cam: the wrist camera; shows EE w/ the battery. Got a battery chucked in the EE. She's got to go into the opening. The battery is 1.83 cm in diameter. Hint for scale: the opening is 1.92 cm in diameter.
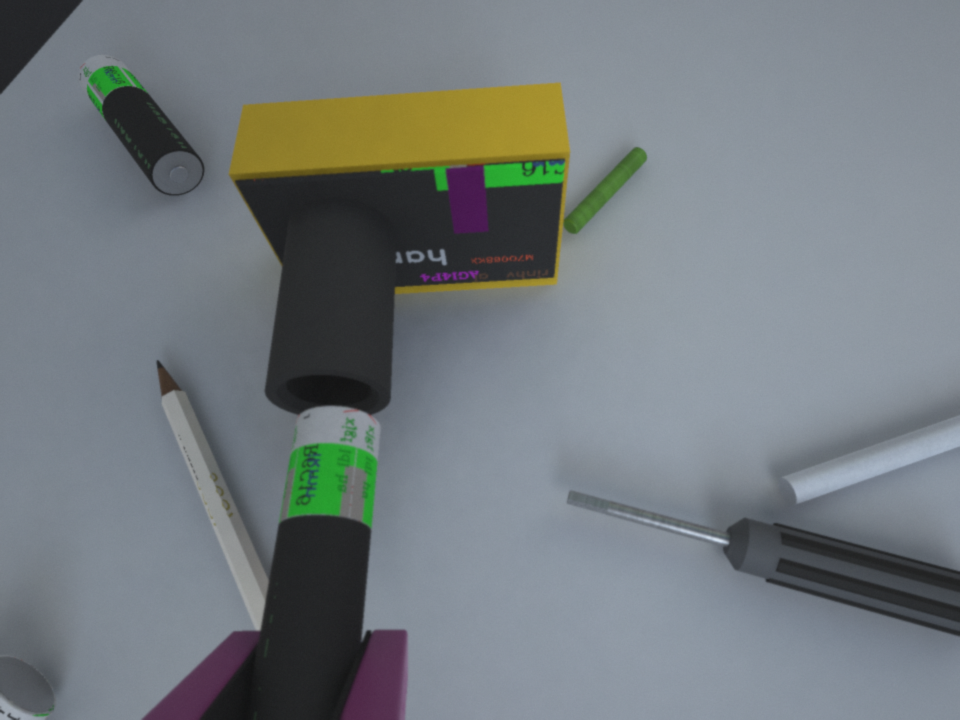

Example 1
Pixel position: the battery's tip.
[339, 424]
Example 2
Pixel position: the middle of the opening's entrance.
[328, 396]
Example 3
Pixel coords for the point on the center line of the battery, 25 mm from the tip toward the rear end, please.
[324, 537]
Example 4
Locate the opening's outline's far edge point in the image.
[328, 412]
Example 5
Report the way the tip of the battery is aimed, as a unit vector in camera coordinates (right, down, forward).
[-0.01, -0.85, 0.53]
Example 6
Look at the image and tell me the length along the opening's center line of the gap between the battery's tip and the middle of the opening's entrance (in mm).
8 mm
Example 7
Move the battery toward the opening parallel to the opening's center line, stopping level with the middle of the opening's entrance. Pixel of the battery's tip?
[341, 392]
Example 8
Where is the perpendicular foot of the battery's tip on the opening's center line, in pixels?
[326, 427]
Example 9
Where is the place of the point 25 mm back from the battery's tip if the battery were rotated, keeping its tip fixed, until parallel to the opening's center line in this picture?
[330, 539]
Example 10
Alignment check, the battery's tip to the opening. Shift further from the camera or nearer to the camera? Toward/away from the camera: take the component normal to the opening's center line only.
Further
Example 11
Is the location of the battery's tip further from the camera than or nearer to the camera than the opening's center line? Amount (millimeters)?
Nearer, 3 mm
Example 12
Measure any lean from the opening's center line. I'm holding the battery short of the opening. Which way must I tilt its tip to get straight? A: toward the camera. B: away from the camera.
A
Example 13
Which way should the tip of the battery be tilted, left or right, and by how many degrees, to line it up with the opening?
Left, 3 degrees
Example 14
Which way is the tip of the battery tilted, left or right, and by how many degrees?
Right, 3 degrees
